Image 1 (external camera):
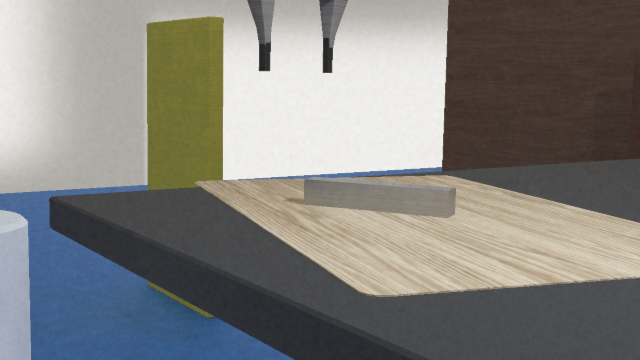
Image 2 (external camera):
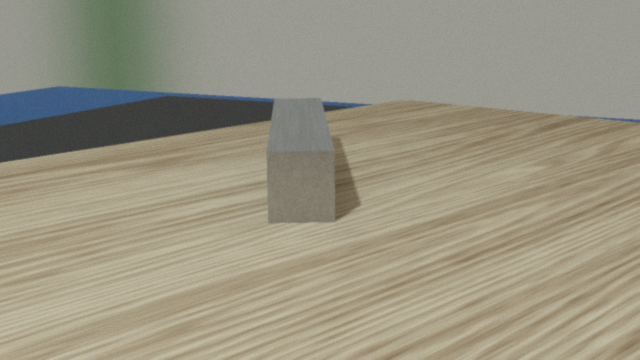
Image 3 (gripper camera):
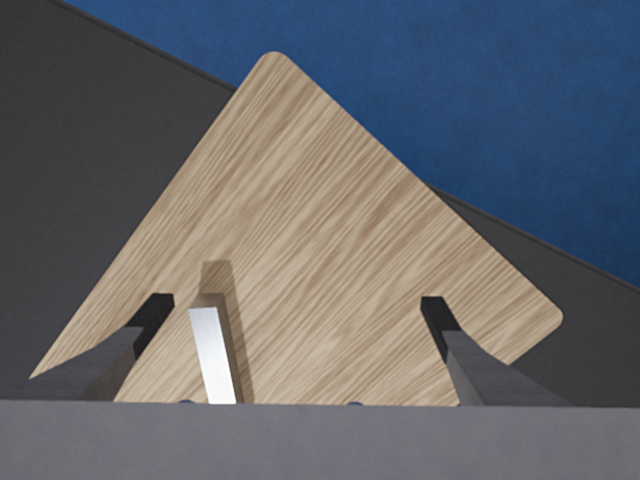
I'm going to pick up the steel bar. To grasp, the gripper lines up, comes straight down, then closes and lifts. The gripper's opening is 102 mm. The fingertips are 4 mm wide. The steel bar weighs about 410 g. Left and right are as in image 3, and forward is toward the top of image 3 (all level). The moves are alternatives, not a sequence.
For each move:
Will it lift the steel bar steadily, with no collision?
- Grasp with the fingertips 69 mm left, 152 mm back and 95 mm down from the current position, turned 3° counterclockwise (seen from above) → Yes
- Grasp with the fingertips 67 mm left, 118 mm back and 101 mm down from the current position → Yes
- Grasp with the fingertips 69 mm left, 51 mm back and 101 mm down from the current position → No
